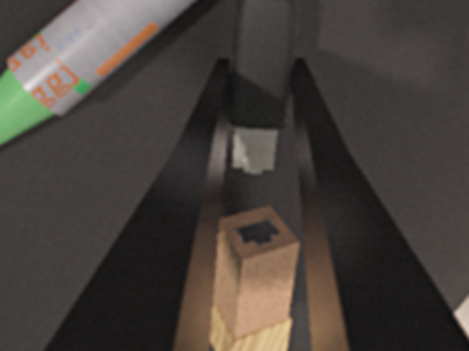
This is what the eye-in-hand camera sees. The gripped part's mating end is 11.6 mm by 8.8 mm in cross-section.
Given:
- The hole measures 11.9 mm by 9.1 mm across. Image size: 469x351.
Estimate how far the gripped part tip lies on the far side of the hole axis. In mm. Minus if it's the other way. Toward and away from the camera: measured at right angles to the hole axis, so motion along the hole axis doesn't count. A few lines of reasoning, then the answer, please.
Tip at x=253, y=162, hole at x=257, y=231
Gap along the axis ≈ 27.3 mm
Pushed straight in, it lands at x=245, y=234
Its miss has a component of 4.9 px toward the camera
Scale that way ≈ 2.17 px/mm
Offset = 4.9 / 2.17 = 2.3 mm
Answer: -2.3

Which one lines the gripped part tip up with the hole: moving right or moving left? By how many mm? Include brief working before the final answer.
Tip at x=253, y=162, hole at x=257, y=231
Gap along the axis ≈ 27.3 mm
Pushed straight in, it lands at x=245, y=234
Its miss has a component of 11.0 px left
Scale that way ≈ 3.17 px/mm
Offset = 11.0 / 3.17 = 3.5 mm
Answer: 3.5 mm right

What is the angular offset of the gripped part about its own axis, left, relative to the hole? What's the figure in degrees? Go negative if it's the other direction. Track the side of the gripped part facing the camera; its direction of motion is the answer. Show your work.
Across its tip, its midline runs from x=233, y=161 to x=272, y=163
Matched to the hole, that would run from x=235, y=166 to x=270, y=158
So it's rolled about 28° left
Answer: +28
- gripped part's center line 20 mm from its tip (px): x=258, y=102
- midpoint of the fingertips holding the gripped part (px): x=260, y=70
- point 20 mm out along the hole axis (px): x=262, y=179
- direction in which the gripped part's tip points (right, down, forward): [-0.08, 0.90, 0.44]
